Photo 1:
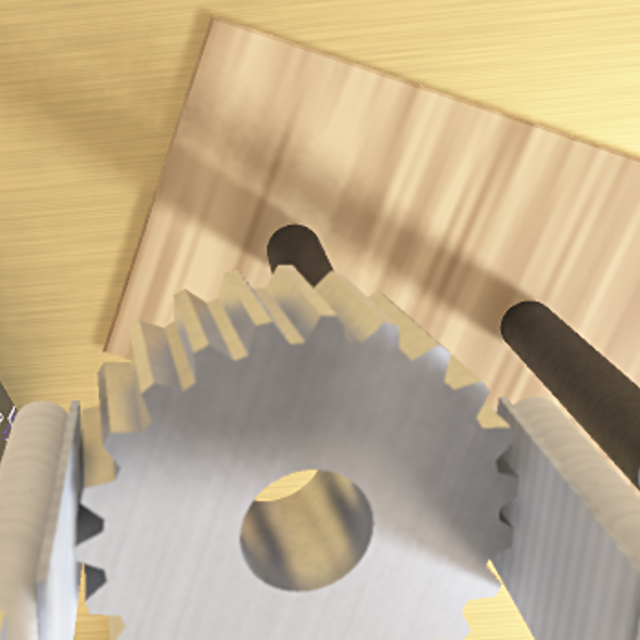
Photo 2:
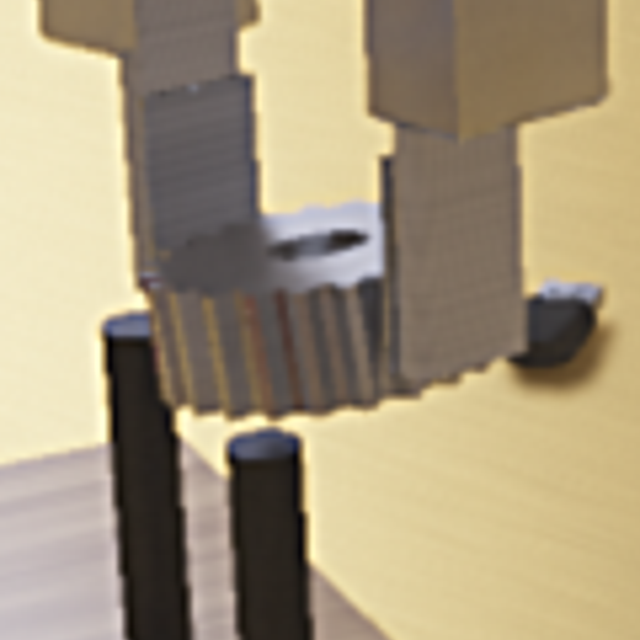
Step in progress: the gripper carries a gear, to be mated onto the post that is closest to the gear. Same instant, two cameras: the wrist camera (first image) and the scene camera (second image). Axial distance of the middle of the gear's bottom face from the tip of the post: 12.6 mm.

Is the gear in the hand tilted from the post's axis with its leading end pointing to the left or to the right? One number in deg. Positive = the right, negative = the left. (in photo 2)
6.4
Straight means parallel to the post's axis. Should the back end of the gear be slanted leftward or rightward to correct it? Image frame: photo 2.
It should be slanted rightward.
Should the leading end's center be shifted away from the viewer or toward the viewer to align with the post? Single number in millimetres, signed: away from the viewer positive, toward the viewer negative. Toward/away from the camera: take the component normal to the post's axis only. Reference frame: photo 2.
4.1
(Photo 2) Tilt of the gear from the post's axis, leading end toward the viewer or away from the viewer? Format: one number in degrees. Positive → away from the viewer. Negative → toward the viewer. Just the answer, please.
-6.6
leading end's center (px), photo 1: [269, 449]
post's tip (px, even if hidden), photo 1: [335, 366]
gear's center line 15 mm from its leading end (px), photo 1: [302, 521]
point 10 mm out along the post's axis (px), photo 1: [348, 400]
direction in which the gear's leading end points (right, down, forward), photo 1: [-0.13, -0.23, 0.96]
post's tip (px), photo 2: [264, 443]
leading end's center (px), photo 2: [337, 365]
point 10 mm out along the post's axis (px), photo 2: [260, 375]
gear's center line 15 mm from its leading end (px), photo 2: [320, 258]
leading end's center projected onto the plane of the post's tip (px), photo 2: [341, 451]
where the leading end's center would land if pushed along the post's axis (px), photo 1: [262, 401]
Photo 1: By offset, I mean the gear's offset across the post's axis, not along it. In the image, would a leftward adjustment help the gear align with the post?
No
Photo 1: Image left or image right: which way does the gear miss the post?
Image left
